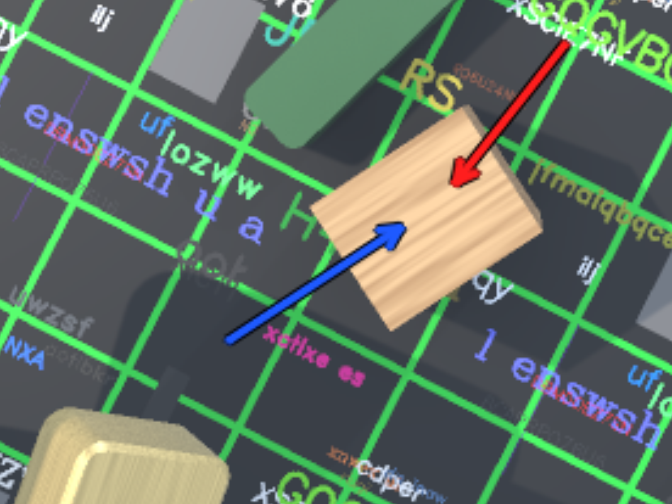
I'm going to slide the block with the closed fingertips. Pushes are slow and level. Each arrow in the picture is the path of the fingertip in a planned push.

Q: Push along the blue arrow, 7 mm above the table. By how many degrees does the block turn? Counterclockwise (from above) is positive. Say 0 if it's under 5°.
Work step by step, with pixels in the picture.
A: The push goes from (228, 340) to (400, 227).
In the picture, it goes mostly right.
The center of mass is at (432, 210). Projected to the push's height, it's at (436, 204).
The push's line passes through the center of mass.
Pushing right, through the center of mass, slides it with almost no turn.
Answer: 0
